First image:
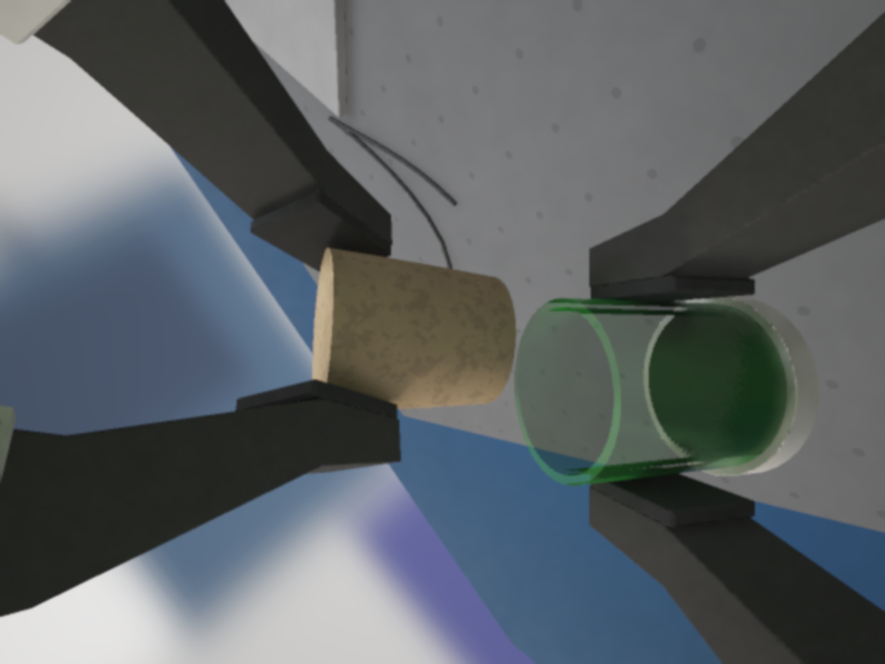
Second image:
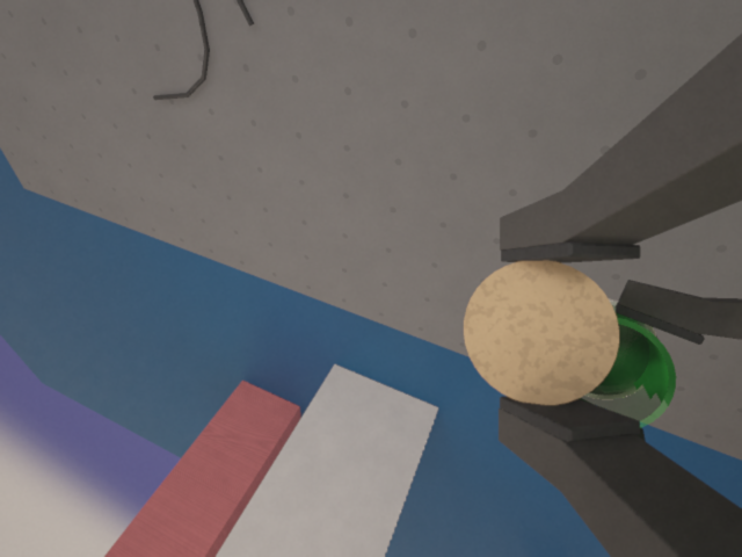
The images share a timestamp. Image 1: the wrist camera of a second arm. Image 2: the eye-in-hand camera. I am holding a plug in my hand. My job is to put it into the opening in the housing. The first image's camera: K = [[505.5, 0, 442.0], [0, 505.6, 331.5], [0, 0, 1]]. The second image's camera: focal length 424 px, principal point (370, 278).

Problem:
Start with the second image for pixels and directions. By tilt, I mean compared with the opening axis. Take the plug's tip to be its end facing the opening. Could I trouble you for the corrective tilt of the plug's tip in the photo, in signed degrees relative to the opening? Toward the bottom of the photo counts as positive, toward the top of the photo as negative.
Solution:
-3°

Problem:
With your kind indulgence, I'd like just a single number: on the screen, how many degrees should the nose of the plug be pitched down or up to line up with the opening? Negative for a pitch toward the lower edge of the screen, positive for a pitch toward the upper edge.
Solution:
+3°

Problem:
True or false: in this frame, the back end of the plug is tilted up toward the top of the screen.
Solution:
True

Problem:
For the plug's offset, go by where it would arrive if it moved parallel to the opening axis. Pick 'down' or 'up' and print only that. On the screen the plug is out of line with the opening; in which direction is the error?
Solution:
up

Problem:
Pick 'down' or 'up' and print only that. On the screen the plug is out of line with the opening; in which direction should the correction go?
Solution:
down

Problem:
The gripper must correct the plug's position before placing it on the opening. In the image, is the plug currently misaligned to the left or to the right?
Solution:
To the left

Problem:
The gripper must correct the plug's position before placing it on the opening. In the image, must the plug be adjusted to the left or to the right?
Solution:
To the right
